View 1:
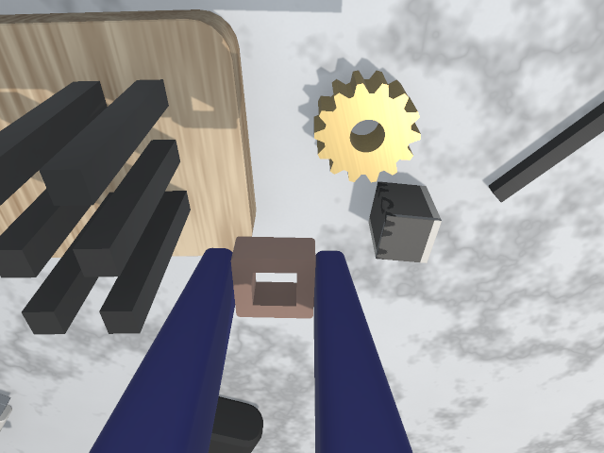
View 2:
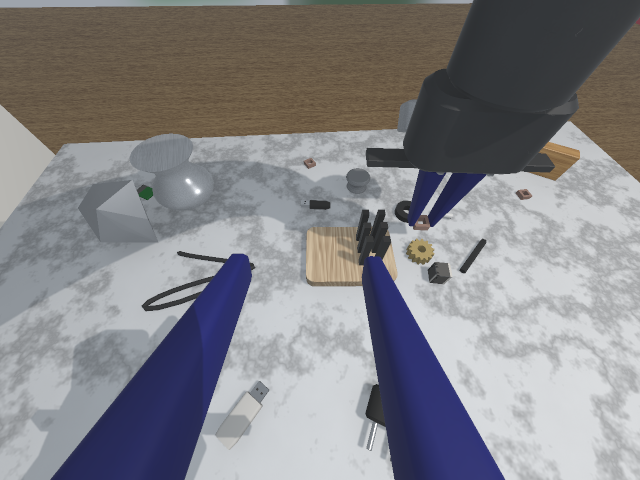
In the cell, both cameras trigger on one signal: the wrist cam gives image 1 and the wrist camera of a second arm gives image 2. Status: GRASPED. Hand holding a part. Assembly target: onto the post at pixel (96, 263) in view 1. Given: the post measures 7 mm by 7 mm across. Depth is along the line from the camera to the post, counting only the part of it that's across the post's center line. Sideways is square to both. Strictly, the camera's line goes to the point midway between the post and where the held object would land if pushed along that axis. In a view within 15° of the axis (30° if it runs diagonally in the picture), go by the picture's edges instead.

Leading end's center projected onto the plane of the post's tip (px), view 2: [418, 225]
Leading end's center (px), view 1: [276, 266]
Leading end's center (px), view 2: [419, 224]
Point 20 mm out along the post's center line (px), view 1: [44, 347]
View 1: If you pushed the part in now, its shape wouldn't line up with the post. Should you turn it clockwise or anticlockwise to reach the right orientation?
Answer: Turn it anticlockwise.
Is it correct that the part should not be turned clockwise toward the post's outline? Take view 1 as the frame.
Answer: Yes
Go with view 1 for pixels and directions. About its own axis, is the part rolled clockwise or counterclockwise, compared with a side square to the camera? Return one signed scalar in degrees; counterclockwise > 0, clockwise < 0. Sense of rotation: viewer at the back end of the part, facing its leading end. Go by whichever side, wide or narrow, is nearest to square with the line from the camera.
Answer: 5
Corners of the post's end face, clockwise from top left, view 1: [72, 249], [109, 248], [119, 276], [84, 277]
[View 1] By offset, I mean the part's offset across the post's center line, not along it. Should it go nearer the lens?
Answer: No
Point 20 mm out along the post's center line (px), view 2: [389, 212]
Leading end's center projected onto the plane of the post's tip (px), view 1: [276, 262]
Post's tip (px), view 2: [384, 225]
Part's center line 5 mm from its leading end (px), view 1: [274, 284]
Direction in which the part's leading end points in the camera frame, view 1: [0.01, -0.58, 0.82]
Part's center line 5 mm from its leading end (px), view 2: [421, 221]
